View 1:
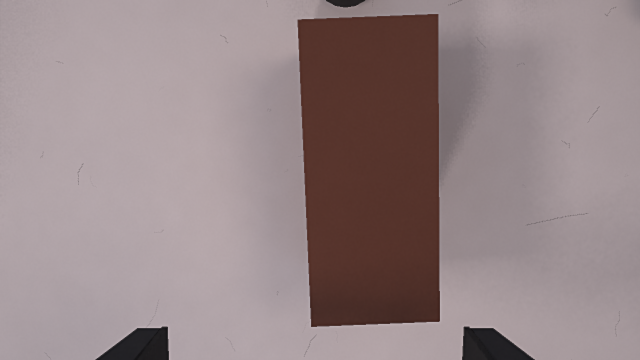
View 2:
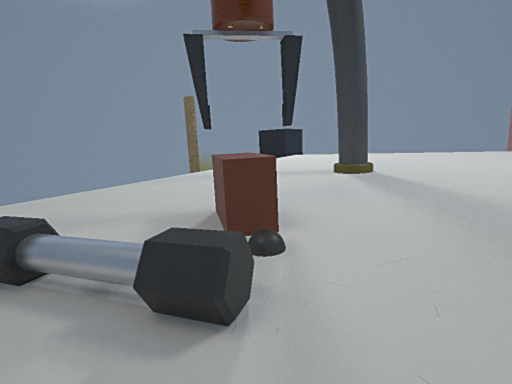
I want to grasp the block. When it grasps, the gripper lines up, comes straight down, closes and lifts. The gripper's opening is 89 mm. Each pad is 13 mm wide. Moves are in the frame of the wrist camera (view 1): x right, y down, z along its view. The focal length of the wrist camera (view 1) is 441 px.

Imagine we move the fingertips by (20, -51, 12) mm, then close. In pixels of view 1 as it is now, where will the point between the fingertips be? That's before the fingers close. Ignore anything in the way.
(376, 178)

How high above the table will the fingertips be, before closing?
82 mm

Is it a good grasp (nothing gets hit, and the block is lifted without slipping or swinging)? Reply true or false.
false
